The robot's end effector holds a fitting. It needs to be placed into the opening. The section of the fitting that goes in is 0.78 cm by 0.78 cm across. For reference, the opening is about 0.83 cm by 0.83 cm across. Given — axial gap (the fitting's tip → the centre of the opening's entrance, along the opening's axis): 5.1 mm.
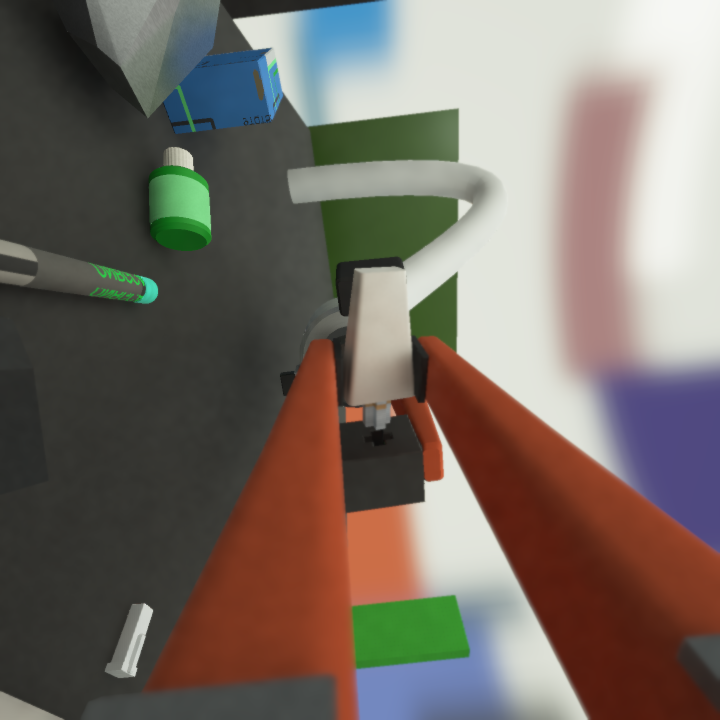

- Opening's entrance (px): (377, 437)
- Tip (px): (376, 422)
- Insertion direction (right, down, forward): [0.10, 0.92, 0.37]
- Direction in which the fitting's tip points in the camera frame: [0.00, 0.92, 0.39]
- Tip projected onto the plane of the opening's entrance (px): (377, 437)
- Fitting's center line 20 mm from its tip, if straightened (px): (370, 360)
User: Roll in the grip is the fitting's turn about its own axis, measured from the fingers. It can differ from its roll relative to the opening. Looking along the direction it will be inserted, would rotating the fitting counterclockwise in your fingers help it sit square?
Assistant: No
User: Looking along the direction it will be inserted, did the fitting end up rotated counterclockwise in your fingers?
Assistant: Yes
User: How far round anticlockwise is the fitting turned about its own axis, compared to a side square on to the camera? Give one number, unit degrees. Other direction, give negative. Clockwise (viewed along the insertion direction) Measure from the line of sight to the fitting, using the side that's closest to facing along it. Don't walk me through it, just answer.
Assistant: 21
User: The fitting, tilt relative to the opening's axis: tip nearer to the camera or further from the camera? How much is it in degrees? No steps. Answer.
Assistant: 1° further
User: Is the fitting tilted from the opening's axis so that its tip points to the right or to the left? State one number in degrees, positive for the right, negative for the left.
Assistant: -6
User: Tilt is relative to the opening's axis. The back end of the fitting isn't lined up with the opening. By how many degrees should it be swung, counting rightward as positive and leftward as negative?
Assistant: -6°
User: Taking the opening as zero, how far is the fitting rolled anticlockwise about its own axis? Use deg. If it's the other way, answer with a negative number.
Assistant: 13
